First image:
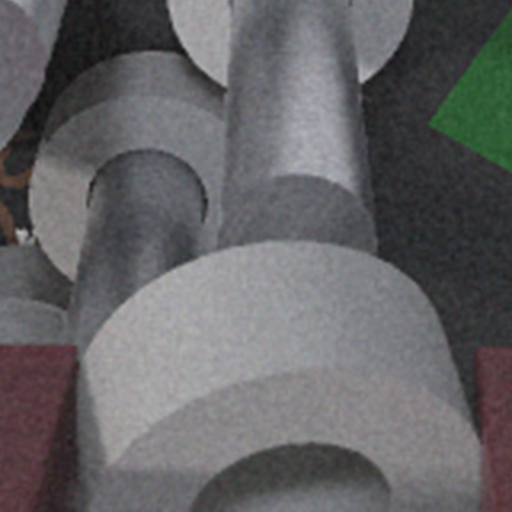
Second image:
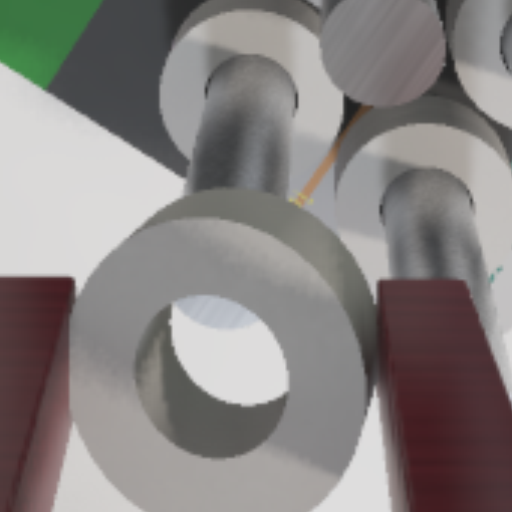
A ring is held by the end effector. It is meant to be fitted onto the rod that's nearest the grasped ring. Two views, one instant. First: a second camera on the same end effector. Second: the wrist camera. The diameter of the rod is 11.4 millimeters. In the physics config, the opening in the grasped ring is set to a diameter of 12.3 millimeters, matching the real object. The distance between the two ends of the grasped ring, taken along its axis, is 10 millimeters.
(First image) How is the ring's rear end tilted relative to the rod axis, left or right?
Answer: Right
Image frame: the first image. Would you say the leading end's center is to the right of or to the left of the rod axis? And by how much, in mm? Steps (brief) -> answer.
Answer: Leading end at [262, 378], rod at [297, 245]
Gap along the axis ≈ 12.1 mm
Pushed straight on, it lands at [263, 268]
Its miss has a component of 34.7 px left
Scale that way ≈ 14.01 px/mm
Offset = 34.7 / 14.01 = 2.5 mm
So: Left, 2.5 mm
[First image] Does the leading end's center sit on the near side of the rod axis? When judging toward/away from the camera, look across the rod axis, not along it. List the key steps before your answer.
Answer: The first image: leading end at [262, 378], rod at [297, 245]
The second image: leading end at [239, 330], rod at [223, 274]
Let g be the gap along the axis, d the offset away from the first image's camera, and s the offset to the right in the first image
s ≈ -2.5 mm
In the first image it looks 8.1 mm out along the axis: 0.54 g + 0.84 d + 0.02 s = 8.1
In the second image it looks 4.1 mm out along the axis: 0.5 g - 0.86 d + 0.13 s = 4.1
Solving: g = 12.1 mm, d = 1.9 mm
So: No
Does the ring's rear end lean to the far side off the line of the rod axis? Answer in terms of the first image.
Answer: Yes
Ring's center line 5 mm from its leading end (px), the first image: [275, 443]
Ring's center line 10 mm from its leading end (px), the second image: [210, 376]
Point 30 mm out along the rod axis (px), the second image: [187, 498]
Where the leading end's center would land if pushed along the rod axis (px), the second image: [248, 257]
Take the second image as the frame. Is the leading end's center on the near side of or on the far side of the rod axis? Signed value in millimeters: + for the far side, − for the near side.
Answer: -2.2
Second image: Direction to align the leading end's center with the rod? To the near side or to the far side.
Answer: Far side
